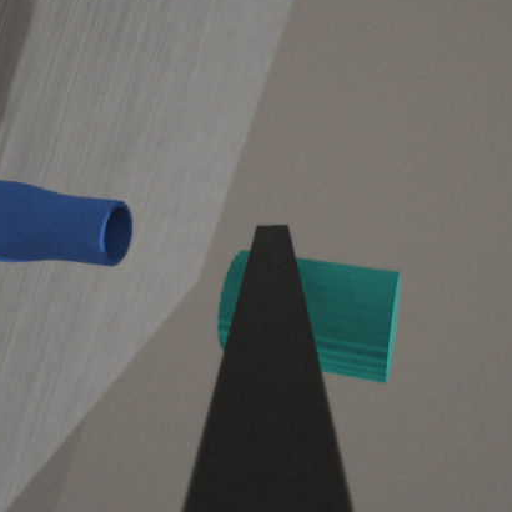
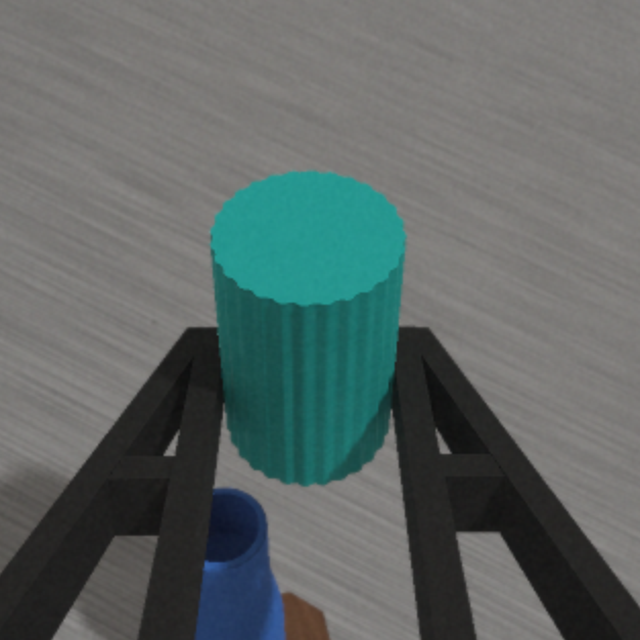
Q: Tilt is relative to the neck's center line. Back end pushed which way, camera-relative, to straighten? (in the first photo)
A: Away from the camera.
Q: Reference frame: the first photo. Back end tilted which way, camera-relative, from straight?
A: Toward the camera.
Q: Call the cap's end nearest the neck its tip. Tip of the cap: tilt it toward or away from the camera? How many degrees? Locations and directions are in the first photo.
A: Toward, 2°
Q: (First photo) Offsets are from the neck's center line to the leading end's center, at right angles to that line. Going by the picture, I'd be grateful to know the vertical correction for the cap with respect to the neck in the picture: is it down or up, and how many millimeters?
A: Up, 10 mm
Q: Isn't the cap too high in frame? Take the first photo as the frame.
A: No
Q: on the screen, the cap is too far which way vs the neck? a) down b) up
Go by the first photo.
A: a
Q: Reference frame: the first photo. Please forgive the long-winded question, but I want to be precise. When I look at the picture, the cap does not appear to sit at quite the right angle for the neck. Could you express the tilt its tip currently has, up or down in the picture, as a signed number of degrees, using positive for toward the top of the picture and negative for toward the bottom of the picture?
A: +2°
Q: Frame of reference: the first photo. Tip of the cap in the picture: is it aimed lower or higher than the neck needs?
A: higher
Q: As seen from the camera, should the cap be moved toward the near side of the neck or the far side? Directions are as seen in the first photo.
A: near
